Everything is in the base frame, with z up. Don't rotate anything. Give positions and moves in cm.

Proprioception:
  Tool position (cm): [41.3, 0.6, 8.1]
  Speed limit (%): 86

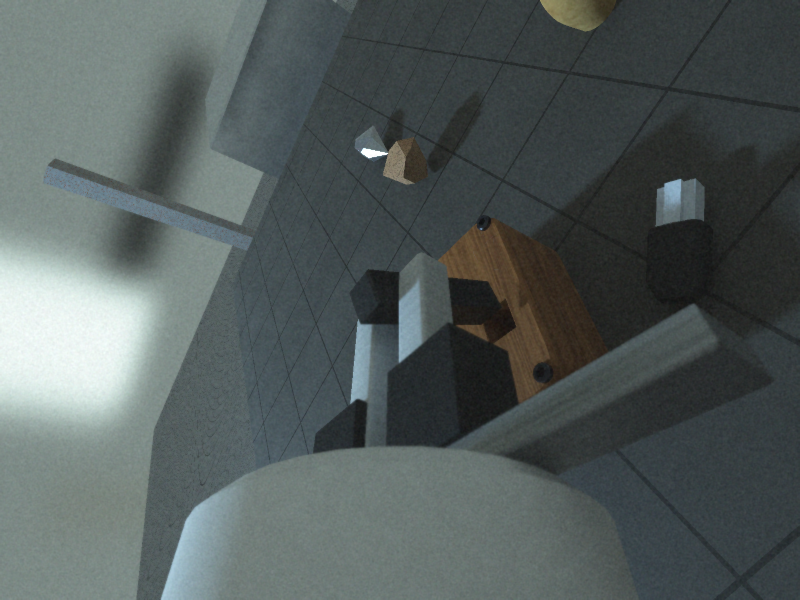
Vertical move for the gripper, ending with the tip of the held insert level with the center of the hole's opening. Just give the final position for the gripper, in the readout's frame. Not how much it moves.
[41.3, 0.6, 7.3]
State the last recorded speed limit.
86%
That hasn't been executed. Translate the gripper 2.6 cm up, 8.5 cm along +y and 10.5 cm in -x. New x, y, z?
[30.8, 9.1, 10.7]
